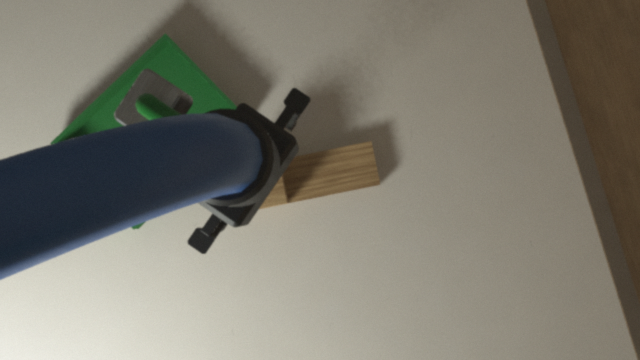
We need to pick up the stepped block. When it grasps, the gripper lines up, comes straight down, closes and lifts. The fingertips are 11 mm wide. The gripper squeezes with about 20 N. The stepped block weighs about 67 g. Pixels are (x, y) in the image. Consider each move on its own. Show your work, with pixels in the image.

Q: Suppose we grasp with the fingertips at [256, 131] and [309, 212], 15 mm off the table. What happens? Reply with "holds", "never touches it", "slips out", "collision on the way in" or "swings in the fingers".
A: Way in: clear.
The fingers overlap it by 29 mm from their tips.
They meet a corner or a slope.
That's too steep for friction to hold.
Answer: slips out

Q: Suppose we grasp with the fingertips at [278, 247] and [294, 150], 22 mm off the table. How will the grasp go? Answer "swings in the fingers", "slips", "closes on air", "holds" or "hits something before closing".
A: Way in: clear.
The fingers overlap it by 22 mm from their tips.
They meet a corner or a slope.
That's too steep for friction to hold.
Answer: slips

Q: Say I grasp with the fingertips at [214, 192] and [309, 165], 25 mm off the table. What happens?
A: Way in: clear.
The fingers overlap it by 18 mm from their tips.
Width at the pads: 38 mm
Once gripped, the pads press on it about 5° from head-on.
Weight: about 67 g
Center of mass: [289, 180], 27 mm horizontally from the middle of where it's gripped
The pads can hold that.
Answer: It's held firmly, and lifts cleanly.

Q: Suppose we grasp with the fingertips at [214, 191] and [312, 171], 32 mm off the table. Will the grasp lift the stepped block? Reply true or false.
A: Way in: clear.
The fingers overlap it by 12 mm from their tips.
Width at the pads: 37 mm
Once gripped, the pads press on it head-on.
Weight: about 67 g
Center of mass: [289, 180], 26 mm horizontally from the middle of where it's gripped
The pads can hold that.
Answer: true

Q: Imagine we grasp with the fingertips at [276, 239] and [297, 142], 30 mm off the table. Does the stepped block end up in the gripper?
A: Way in: clear.
The fingers overlap it by 14 mm from their tips.
They meet a corner or a slope.
That's too steep for friction to hold.
Answer: No.

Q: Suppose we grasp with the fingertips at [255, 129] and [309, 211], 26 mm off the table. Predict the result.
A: Way in: clear.
The fingers overlap it by 18 mm from their tips.
They only catch its edge, so the first finger pushes it aside.
Answer: A finger catches its edge, and pushes it aside.
